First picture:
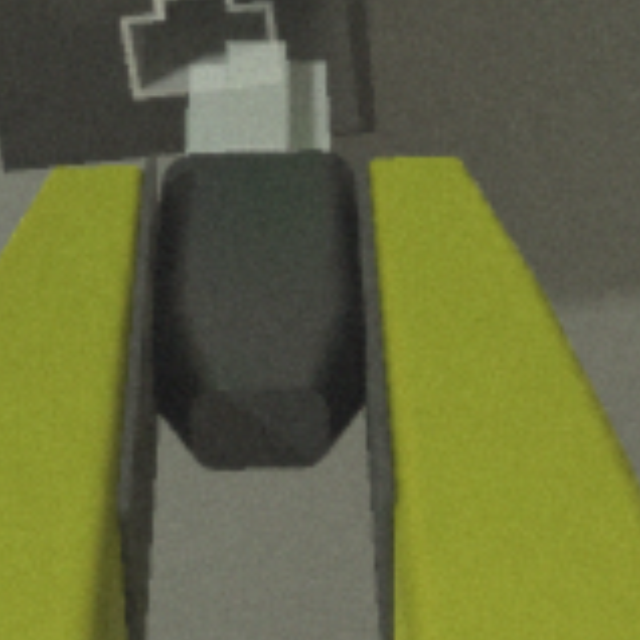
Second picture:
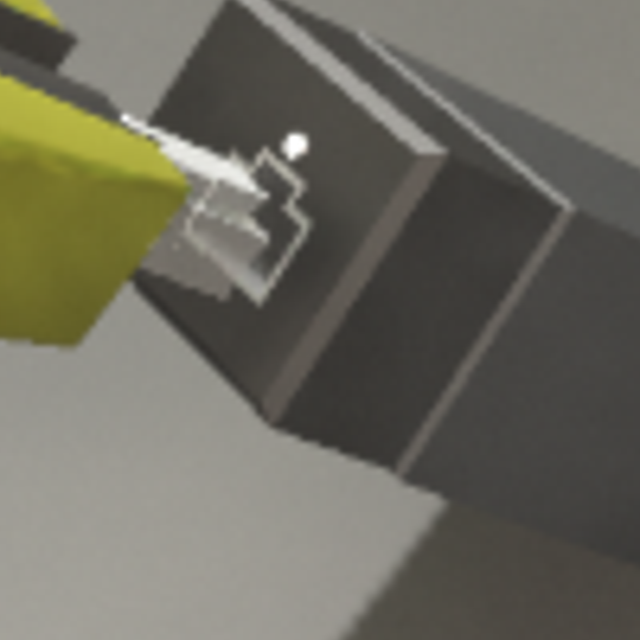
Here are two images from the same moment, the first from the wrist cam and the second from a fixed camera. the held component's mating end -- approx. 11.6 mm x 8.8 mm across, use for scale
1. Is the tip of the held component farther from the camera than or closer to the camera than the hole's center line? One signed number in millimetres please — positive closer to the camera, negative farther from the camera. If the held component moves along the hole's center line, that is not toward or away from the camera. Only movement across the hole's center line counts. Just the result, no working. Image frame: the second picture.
5

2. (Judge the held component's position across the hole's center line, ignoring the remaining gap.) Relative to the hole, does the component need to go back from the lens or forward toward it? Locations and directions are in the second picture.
Back from the lens, 5 mm.

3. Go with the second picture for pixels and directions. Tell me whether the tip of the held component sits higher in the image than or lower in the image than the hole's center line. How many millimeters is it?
lower, 1 mm

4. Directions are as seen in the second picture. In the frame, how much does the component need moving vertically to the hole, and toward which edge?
1 mm, toward the top edge

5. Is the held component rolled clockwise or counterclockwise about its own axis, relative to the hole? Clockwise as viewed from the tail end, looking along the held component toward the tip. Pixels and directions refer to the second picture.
clockwise

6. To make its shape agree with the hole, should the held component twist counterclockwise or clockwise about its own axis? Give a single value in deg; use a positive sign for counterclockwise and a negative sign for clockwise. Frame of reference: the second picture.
5
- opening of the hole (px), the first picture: (201, 50)
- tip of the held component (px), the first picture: (258, 94)
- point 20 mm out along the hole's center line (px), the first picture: (195, 192)
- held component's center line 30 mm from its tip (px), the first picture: (259, 339)
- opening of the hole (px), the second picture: (245, 227)
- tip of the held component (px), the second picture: (217, 232)
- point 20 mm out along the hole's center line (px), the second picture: (88, 161)
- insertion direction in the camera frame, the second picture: [0.64, 0.36, 0.68]
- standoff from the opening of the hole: 8 mm
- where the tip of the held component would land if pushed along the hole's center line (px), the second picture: (275, 256)
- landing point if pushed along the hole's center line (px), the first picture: (258, 44)
